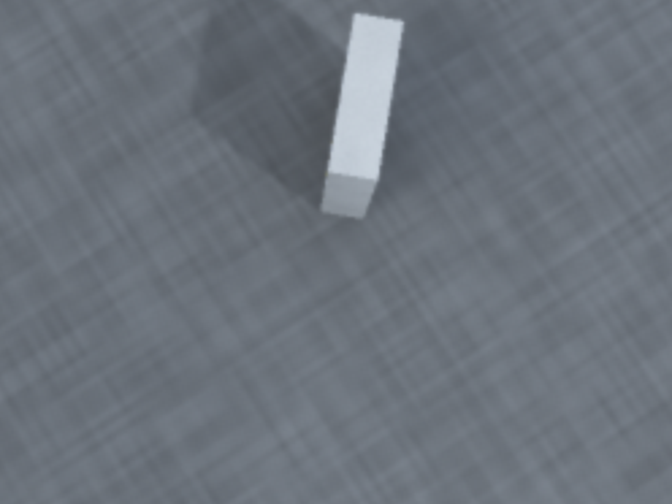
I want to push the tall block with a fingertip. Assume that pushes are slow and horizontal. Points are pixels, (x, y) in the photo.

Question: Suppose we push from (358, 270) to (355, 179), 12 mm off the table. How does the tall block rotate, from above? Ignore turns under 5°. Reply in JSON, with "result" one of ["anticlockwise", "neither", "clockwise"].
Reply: {"result": "neither"}

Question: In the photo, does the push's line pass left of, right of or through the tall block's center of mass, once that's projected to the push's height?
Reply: Through it

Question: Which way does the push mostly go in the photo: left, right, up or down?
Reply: up
